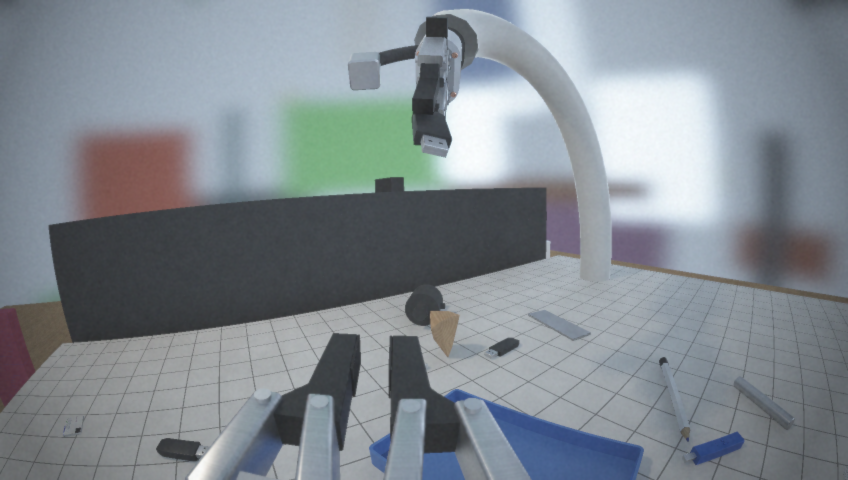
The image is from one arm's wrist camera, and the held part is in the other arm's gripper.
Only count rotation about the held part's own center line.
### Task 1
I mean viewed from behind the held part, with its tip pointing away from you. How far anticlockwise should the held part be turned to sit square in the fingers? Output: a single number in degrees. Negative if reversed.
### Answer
-16.5
